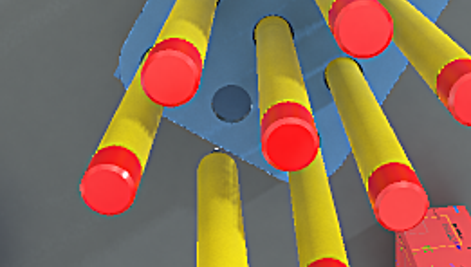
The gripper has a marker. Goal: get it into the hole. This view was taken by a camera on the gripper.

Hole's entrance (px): (231,104)
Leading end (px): (216,149)
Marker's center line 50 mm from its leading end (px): (219,208)
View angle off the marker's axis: 20.6°
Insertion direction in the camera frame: [0.01, -0.37, 0.93]
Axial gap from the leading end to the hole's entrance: 20.8 mm
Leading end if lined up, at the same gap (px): (230,121)
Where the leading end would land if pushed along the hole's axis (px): (218,130)
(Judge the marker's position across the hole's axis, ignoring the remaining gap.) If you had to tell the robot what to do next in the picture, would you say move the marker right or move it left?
I'd say move it right.
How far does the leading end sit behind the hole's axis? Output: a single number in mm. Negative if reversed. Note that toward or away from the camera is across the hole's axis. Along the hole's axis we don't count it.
11.1
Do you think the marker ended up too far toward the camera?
No
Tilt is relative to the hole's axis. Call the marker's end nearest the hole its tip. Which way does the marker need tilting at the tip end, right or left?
Right
